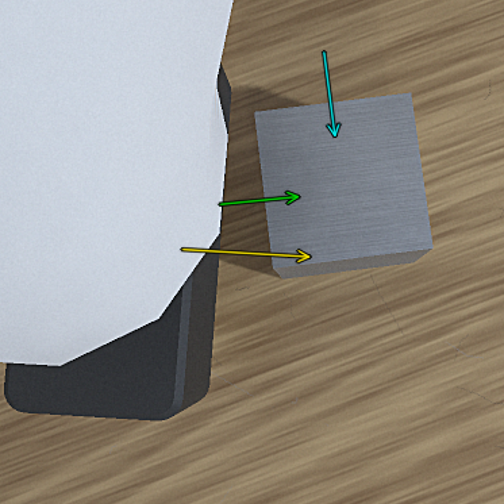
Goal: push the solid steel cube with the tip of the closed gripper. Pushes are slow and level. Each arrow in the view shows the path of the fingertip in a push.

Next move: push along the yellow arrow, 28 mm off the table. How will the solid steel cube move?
It slides, and turns counterclockwise by about 10° (seen from above).
